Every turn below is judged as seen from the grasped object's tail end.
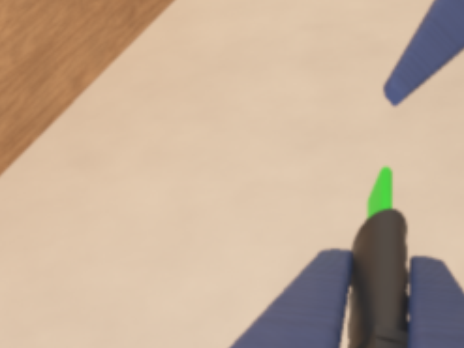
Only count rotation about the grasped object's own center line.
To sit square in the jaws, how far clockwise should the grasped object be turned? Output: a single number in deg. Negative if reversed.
-16
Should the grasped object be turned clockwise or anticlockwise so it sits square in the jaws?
Anticlockwise
